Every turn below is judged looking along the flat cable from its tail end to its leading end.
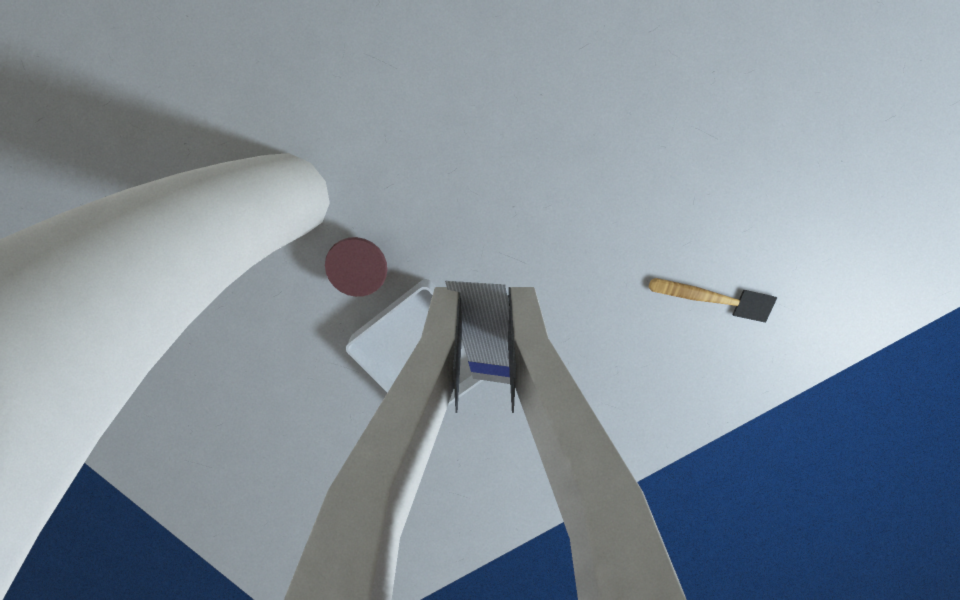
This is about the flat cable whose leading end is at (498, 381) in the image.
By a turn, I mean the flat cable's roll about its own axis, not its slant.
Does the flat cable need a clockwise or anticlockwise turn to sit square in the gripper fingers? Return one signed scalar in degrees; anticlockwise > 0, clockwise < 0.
19
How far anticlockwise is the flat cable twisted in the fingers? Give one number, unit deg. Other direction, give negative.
-19
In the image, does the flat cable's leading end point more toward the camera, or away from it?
away
